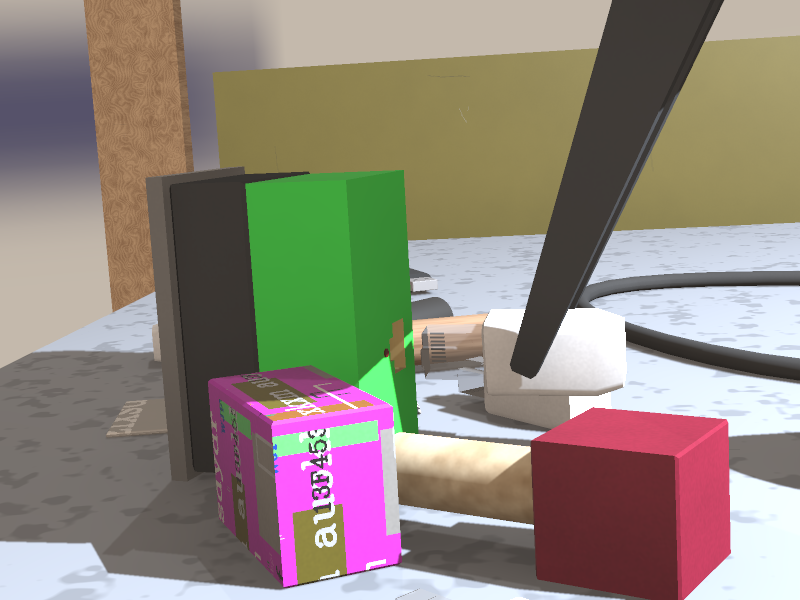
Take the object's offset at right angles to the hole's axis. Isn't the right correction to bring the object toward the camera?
Yes
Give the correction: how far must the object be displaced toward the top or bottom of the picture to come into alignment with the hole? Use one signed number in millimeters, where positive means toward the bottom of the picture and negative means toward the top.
-1.3 mm
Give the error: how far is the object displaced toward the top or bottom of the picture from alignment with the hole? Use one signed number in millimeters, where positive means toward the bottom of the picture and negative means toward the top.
+1.3 mm
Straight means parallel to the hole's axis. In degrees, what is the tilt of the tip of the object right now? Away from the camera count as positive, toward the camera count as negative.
-7°
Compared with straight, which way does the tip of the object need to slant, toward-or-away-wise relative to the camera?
Away from the camera
